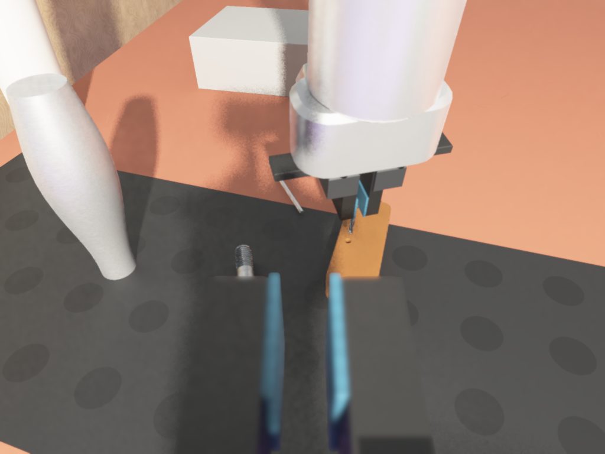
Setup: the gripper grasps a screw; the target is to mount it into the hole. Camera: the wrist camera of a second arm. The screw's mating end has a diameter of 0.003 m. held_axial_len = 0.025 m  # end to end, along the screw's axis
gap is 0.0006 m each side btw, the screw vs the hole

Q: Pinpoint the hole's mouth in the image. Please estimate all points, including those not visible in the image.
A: [347, 240]
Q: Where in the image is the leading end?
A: [350, 232]
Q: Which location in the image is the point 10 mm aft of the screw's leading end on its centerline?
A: [352, 221]
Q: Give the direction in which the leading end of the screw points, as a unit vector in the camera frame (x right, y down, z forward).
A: [-0.05, 0.75, 0.66]
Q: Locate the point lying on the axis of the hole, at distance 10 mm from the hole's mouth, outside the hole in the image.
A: [348, 230]
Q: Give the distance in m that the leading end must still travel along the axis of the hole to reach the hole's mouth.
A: 0.0118 m
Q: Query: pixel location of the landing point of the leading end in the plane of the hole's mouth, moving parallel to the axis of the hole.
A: [349, 244]
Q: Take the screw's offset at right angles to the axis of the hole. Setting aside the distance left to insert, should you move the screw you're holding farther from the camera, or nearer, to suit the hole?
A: Farther
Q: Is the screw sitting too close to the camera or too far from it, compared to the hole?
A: Too close
